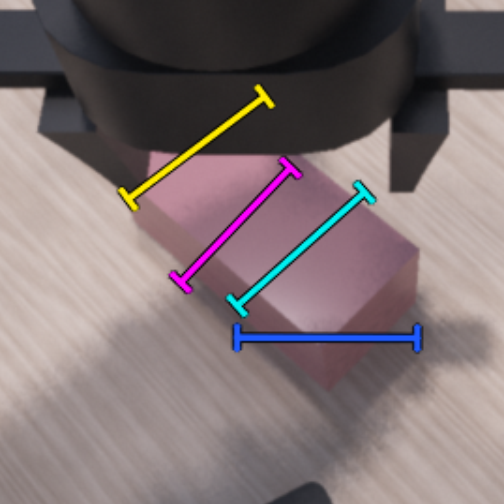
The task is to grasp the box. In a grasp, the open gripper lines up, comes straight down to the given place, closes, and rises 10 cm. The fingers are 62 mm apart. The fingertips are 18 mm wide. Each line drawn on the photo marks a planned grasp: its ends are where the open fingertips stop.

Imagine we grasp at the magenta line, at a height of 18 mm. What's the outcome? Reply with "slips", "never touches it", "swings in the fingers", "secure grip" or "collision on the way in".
secure grip
